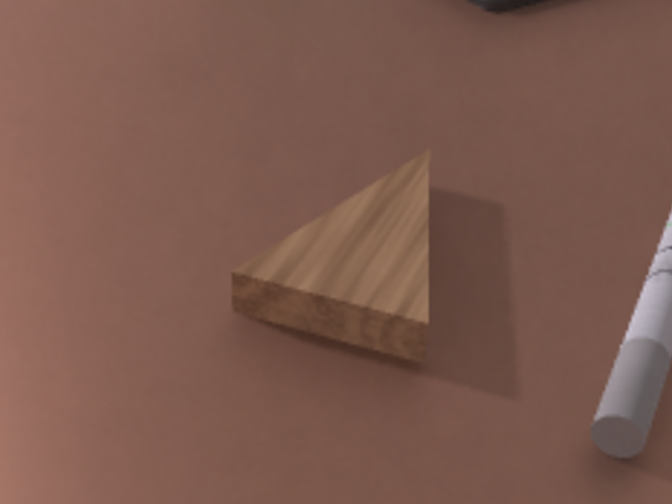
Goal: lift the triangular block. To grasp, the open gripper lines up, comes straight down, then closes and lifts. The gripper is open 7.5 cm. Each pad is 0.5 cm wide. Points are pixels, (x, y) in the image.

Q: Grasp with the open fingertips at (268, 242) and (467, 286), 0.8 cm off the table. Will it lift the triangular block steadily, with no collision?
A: Yes.
